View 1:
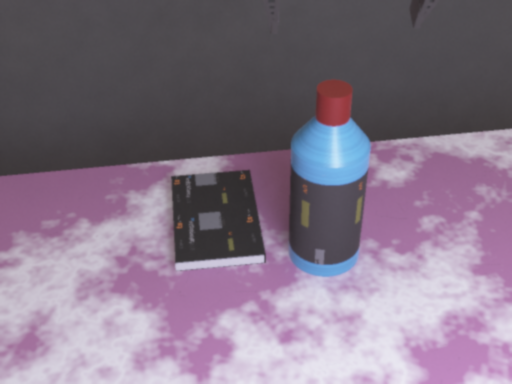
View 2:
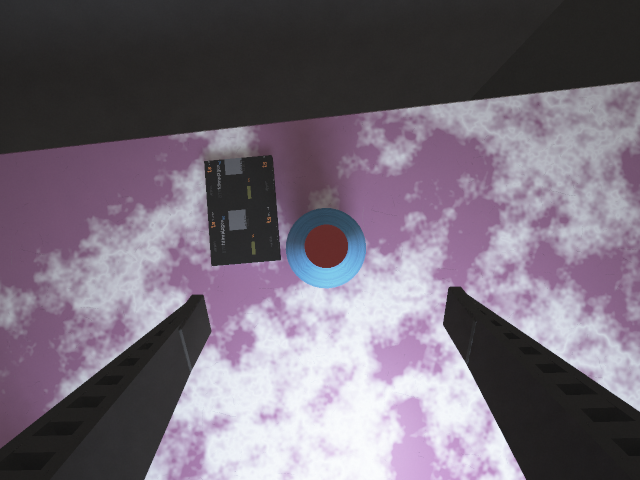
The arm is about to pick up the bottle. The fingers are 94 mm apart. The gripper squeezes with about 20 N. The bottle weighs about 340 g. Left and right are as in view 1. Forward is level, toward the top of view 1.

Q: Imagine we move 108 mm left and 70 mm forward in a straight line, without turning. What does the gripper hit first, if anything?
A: Nothing
